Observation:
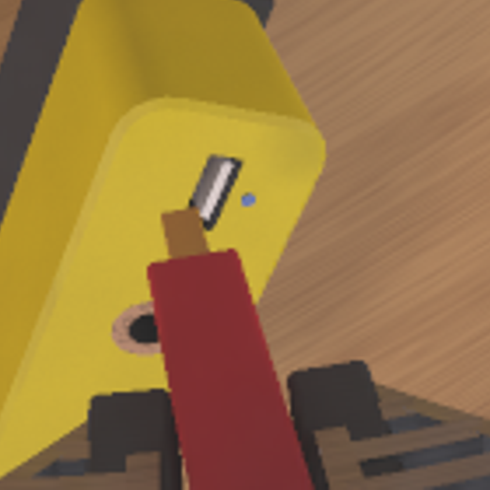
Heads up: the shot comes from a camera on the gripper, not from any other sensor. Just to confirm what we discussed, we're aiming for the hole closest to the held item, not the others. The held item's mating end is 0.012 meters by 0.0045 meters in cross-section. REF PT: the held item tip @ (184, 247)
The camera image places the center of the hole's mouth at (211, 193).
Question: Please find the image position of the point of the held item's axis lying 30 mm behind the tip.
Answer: (228, 423)
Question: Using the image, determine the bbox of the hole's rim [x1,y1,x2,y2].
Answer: [178, 154, 245, 230]
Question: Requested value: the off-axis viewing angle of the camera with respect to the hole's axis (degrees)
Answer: 40°
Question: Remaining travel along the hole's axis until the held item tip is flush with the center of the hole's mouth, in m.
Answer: 0.0158 m
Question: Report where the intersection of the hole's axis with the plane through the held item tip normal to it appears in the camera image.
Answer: (240, 268)
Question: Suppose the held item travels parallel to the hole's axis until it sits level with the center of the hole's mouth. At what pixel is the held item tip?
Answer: (160, 171)
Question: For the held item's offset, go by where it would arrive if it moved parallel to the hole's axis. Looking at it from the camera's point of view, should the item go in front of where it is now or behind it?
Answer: behind
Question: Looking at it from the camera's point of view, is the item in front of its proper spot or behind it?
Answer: front
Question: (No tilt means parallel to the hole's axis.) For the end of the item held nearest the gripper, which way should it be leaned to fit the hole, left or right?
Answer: right
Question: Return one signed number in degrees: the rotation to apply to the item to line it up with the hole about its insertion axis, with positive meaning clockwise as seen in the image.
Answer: 26
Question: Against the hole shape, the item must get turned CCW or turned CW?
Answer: CW
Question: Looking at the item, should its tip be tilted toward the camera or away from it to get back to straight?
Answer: toward
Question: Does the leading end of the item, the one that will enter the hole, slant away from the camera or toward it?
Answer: away
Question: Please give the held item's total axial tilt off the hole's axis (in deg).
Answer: 5°
